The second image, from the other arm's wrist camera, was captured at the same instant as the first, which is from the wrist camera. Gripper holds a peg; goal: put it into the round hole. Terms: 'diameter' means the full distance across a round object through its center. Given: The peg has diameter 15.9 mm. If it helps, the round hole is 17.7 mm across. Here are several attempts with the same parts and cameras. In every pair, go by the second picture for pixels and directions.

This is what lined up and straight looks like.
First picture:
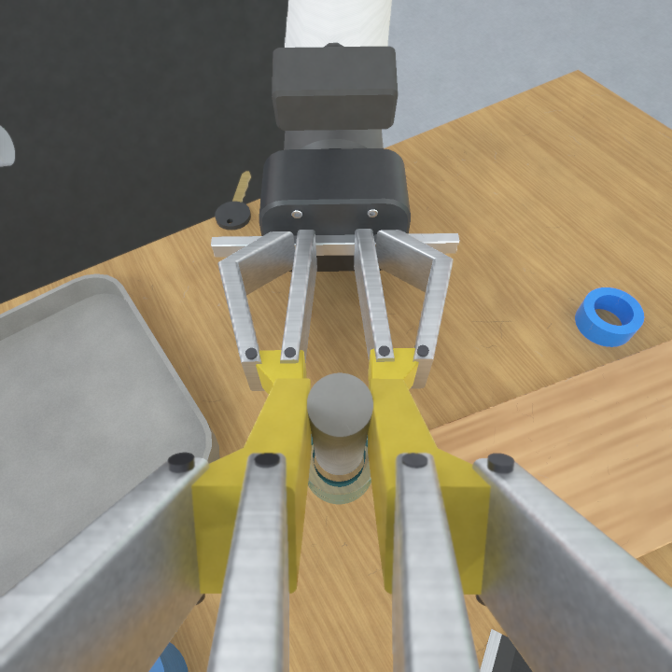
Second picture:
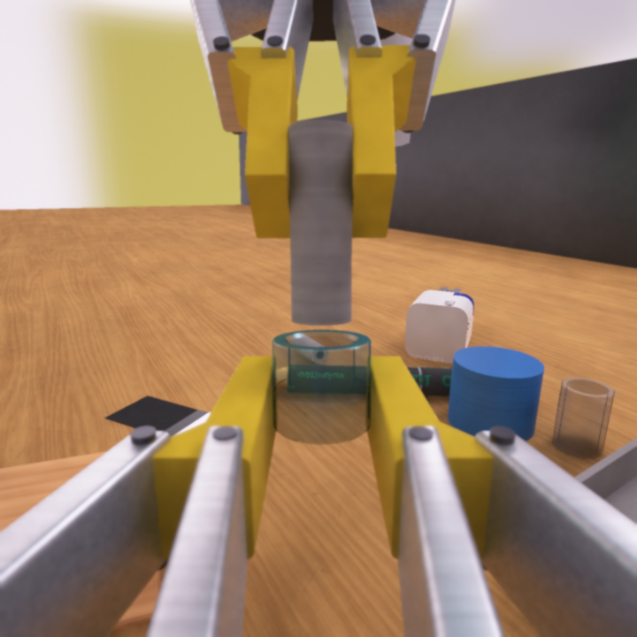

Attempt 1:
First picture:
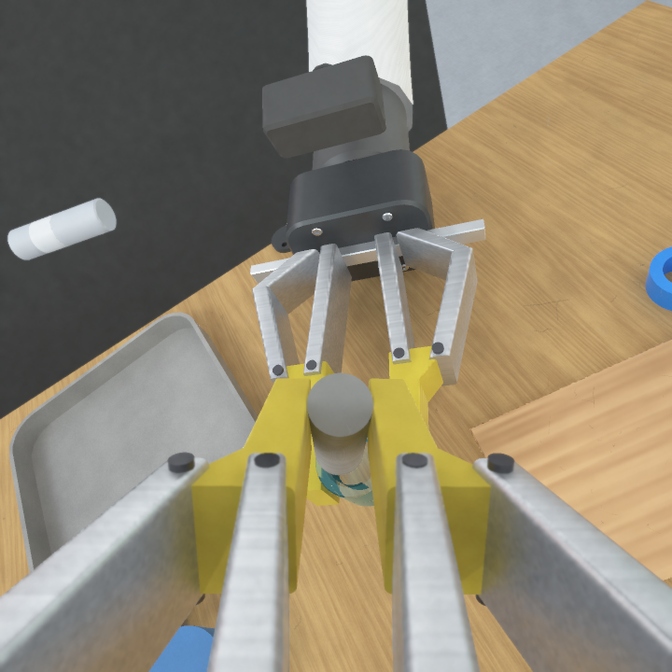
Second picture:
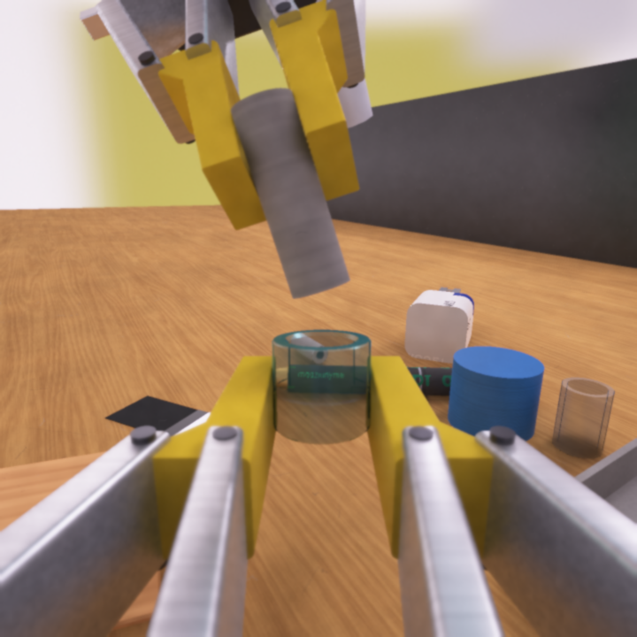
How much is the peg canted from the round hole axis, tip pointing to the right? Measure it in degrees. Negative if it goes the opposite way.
17.5
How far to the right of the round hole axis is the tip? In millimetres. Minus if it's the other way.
0.0
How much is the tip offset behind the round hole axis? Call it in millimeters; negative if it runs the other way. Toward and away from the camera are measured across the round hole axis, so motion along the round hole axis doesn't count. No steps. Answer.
0.1
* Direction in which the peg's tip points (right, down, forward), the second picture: [0.31, 0.94, 0.15]
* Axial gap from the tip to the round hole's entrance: 13.3 mm

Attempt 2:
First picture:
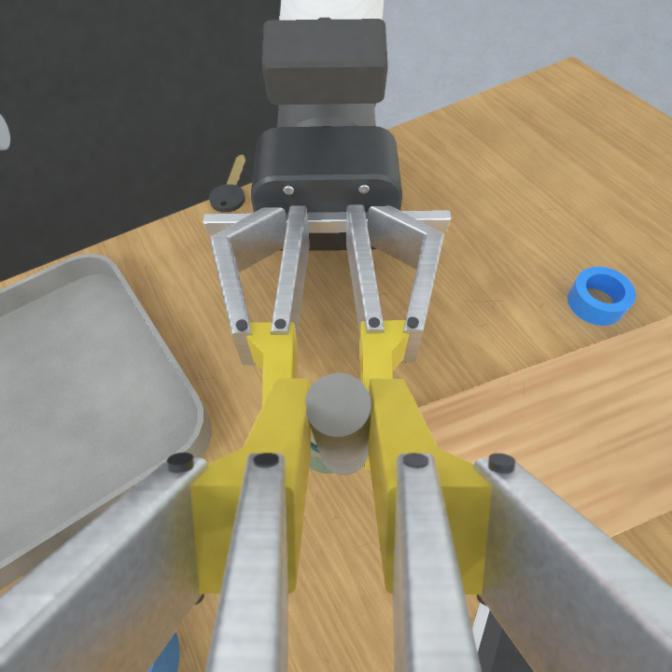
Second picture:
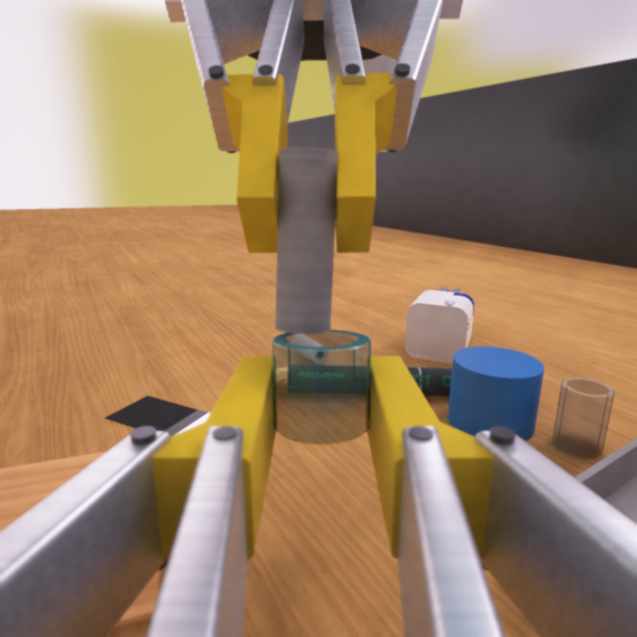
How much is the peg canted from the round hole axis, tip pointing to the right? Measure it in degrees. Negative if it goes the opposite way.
-2.6
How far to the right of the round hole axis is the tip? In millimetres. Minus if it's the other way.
-5.1
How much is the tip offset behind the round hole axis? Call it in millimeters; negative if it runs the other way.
10.4
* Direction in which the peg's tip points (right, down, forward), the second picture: [-0.04, 0.99, 0.16]
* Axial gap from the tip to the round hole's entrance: 0.8 mm

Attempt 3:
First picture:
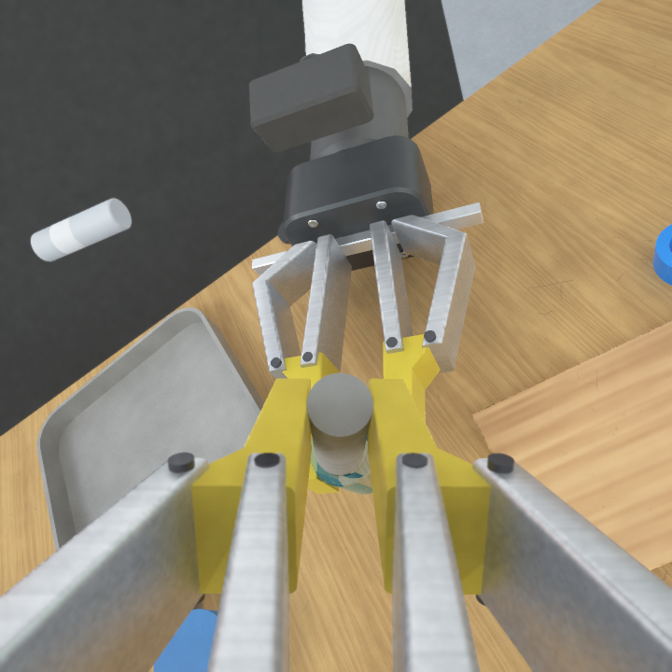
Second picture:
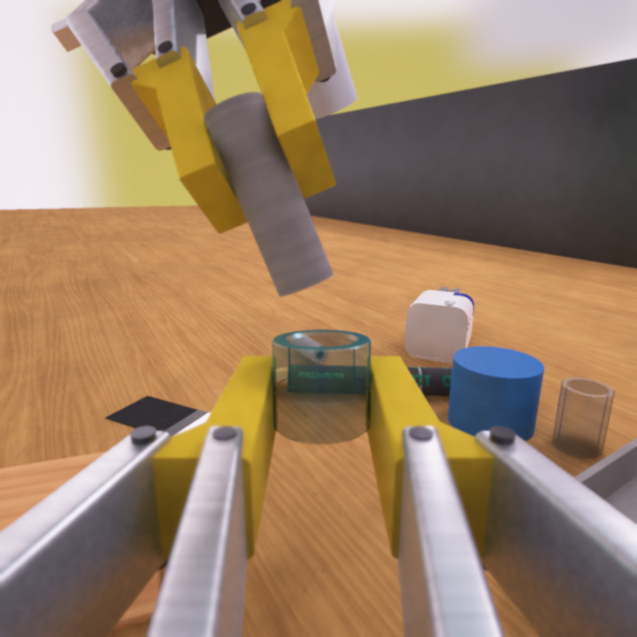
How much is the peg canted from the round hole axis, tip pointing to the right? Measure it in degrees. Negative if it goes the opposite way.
21.8
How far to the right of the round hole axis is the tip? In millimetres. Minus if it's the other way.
-4.0
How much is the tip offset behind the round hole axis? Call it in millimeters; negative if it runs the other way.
3.8
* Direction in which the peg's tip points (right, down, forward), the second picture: [0.38, 0.91, 0.17]
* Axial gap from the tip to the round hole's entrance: 13.9 mm

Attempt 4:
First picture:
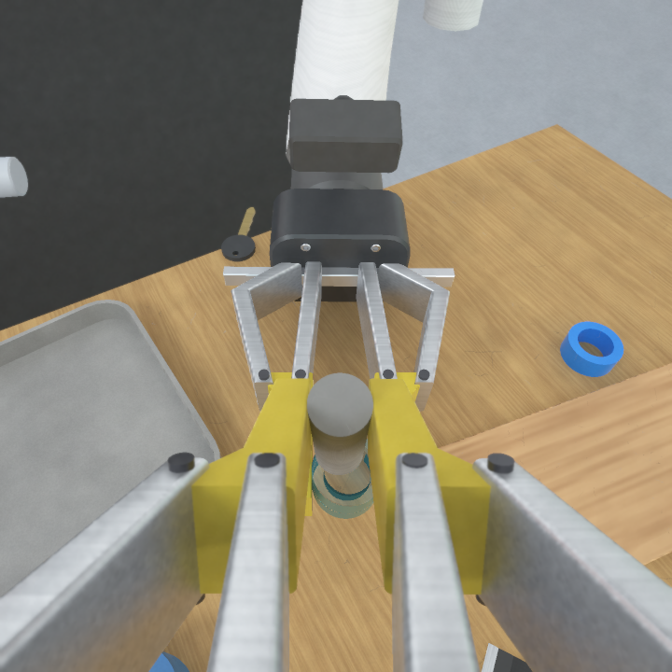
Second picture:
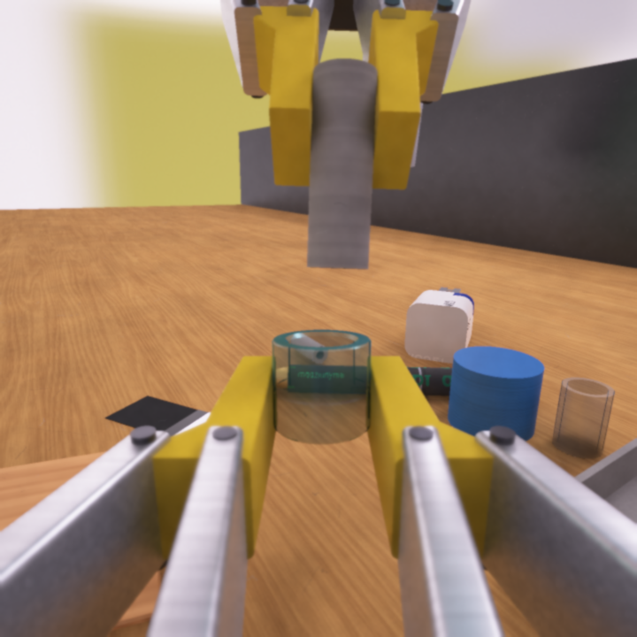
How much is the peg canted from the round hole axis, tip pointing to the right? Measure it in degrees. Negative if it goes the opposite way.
-2.2
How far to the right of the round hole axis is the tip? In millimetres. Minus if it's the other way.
4.2
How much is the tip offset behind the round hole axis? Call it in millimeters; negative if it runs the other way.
-0.7
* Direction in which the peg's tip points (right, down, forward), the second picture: [-0.04, 1.00, 0.09]
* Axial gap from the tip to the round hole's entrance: 18.7 mm

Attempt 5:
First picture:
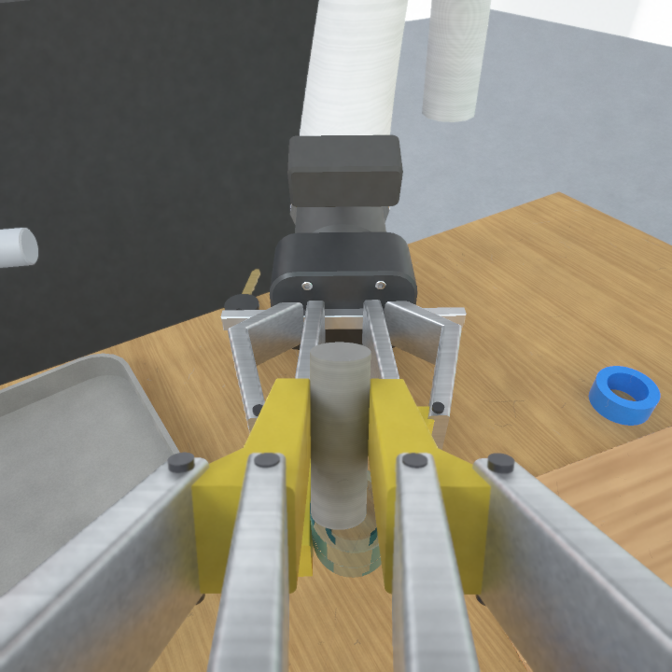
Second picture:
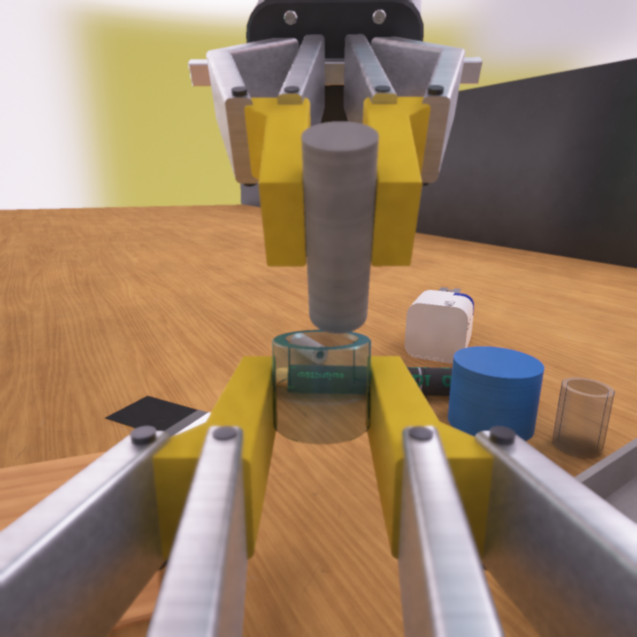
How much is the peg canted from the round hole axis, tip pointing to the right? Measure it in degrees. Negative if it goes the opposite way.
0.2
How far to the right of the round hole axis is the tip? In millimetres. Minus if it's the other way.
4.5
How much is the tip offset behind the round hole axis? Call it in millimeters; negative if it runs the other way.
3.9
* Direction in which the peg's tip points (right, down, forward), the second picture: [0.02, 0.75, 0.66]
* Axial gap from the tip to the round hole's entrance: 6.1 mm
